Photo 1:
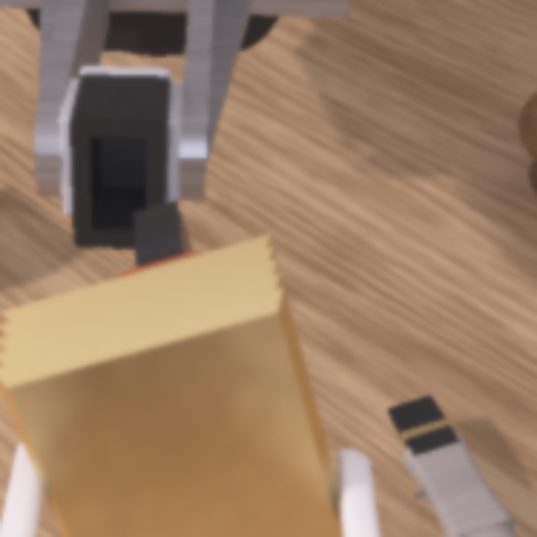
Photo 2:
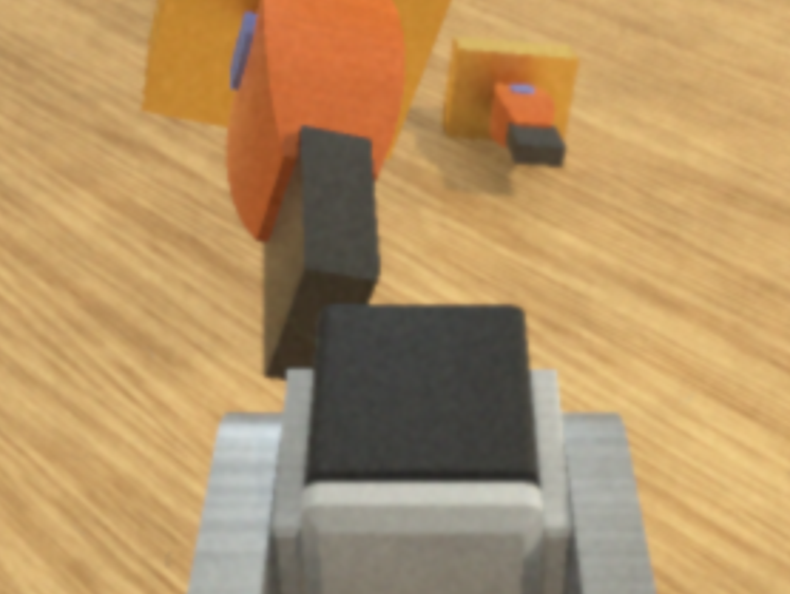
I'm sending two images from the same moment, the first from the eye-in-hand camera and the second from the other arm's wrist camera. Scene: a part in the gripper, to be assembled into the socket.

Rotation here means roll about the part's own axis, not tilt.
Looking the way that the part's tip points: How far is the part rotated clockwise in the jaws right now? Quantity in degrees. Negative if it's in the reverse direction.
-18

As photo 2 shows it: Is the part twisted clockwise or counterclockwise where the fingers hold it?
Clockwise

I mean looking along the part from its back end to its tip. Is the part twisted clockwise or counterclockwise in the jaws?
Counterclockwise

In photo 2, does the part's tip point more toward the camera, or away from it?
Toward
